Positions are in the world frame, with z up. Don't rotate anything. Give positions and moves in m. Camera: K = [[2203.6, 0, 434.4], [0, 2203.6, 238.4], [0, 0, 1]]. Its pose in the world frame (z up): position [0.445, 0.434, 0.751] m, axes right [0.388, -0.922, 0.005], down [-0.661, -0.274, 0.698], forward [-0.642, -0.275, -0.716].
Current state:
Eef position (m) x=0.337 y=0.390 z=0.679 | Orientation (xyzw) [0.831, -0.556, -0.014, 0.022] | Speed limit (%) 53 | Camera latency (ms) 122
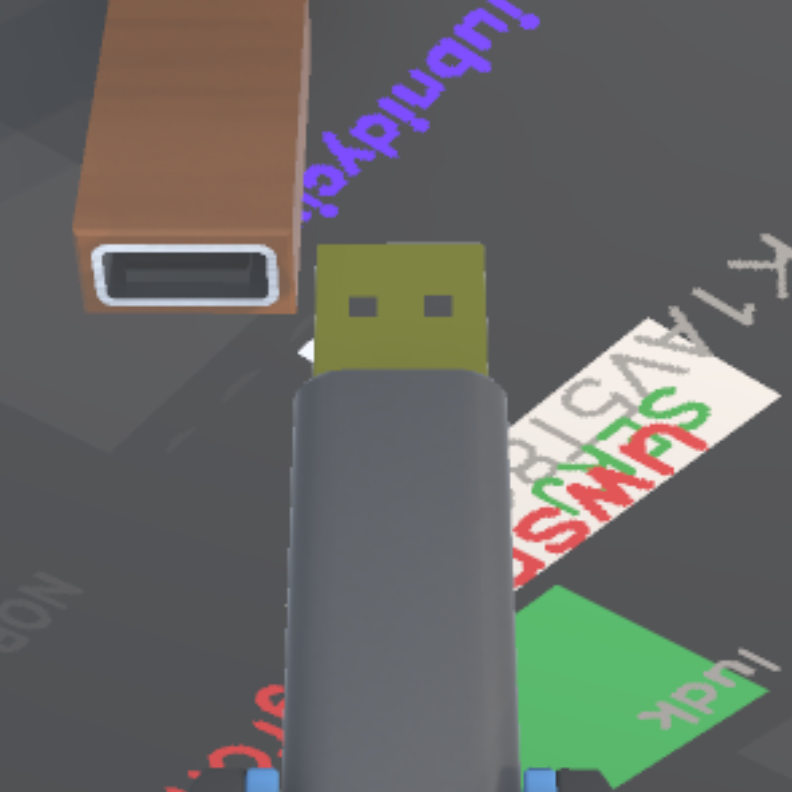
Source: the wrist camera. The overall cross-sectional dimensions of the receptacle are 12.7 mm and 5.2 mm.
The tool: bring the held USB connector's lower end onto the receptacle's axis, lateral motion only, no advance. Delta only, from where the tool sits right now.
x=-0.015 y=0.012 z=0.000
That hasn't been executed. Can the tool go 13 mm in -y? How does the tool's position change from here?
x=0.000 y=-0.013 z=0.000
